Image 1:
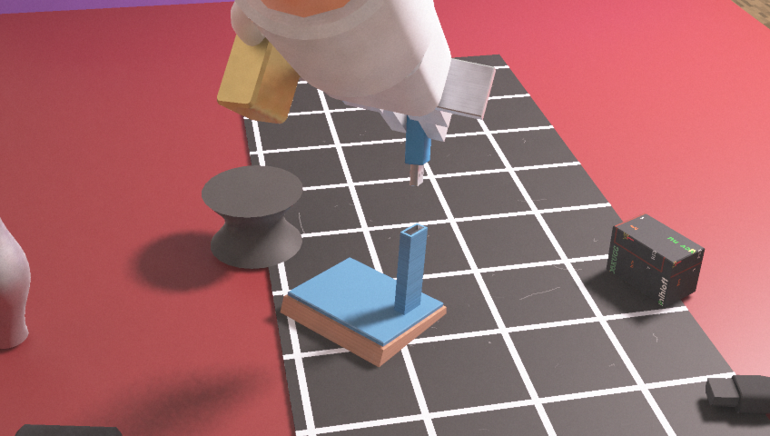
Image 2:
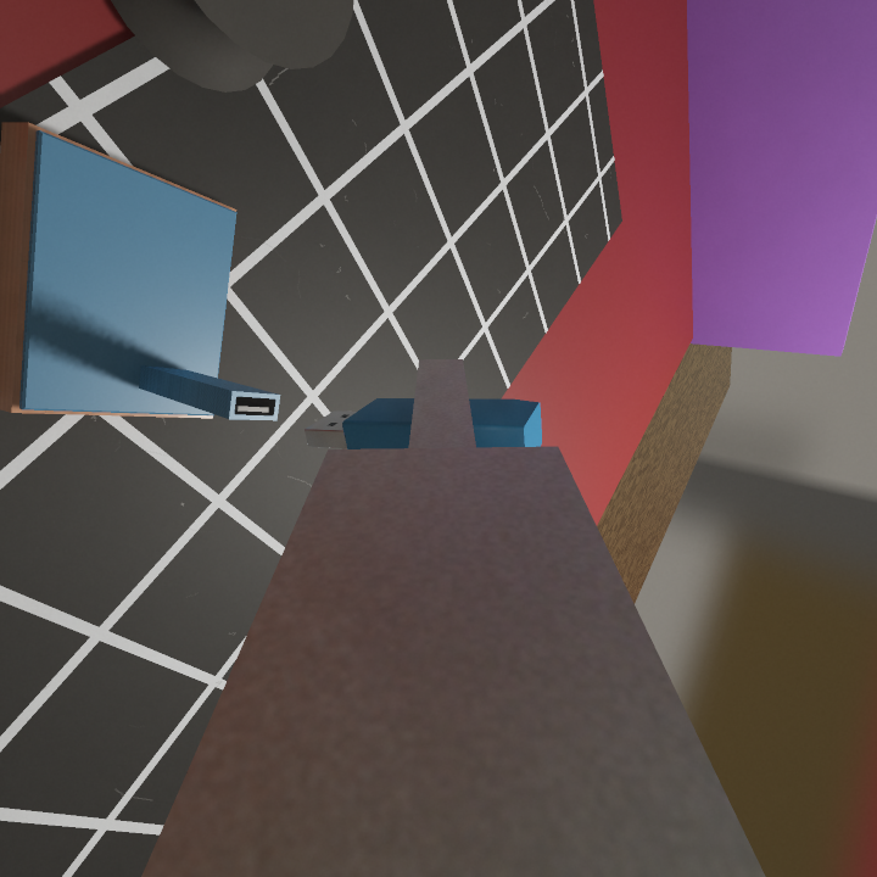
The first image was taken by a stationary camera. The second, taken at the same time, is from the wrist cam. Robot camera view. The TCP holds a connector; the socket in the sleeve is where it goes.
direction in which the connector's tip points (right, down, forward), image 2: [-0.91, -0.04, 0.41]

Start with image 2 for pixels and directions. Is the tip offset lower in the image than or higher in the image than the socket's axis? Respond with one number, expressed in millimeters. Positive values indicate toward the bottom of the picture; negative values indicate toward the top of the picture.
0
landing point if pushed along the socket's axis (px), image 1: (412, 231)

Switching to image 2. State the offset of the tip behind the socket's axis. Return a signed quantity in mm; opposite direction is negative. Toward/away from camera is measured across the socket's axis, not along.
-2

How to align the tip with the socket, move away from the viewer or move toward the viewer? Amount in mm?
away, 2 mm

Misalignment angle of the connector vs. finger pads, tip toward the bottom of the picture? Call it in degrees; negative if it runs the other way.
8
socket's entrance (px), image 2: (255, 406)
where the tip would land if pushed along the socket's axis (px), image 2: (249, 406)
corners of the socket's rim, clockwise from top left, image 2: (236, 396), (276, 399), (273, 416), (234, 414)
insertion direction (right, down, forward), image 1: [-0.06, 0.88, 0.48]

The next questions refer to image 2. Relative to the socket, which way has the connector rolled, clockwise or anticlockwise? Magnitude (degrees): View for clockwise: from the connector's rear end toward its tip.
anticlockwise, 22 deg

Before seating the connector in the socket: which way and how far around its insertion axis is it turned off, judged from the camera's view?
counterclockwise 22°
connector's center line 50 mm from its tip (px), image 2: (527, 435)
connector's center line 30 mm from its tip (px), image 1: (419, 129)
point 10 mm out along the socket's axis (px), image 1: (415, 214)

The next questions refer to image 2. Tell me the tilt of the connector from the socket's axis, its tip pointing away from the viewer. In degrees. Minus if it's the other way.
-8
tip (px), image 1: (416, 184)

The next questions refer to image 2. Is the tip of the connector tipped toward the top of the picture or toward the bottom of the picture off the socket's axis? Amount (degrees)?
down, 12 deg

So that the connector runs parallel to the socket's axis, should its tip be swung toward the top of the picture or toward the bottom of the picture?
up
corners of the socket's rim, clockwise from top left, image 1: (403, 232), (417, 224), (424, 227), (410, 235)
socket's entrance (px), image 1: (414, 229)
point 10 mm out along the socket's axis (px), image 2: (278, 413)
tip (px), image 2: (321, 428)
